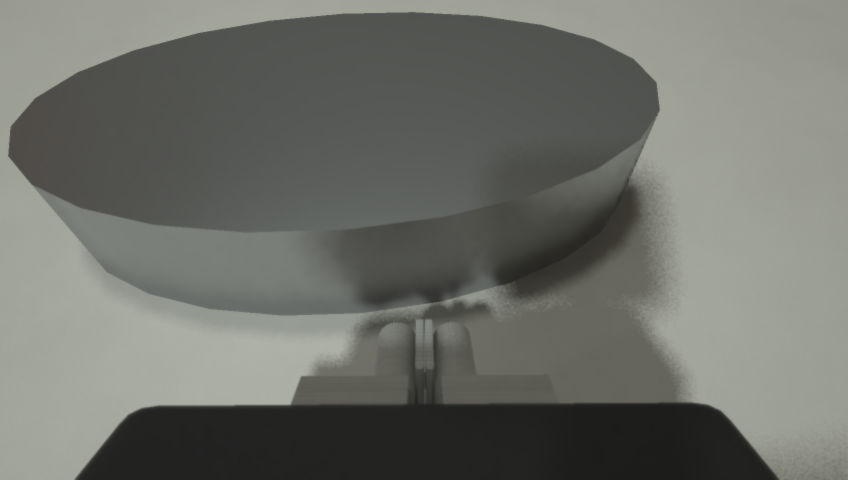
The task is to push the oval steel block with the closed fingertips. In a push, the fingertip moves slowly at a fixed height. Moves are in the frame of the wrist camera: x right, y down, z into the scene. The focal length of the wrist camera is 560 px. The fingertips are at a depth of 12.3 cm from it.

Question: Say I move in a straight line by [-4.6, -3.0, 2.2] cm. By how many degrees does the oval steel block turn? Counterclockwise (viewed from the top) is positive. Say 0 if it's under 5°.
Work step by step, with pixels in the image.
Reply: The push goes from [424, 363] to [247, 229].
In the image, it goes mostly left.
The center of mass is at [351, 155]. Projected to the push's height, it's at [349, 144].
The push's line passes below the center of mass.
Pushing left, below the center of mass, turns it clockwise.
Answer: -15
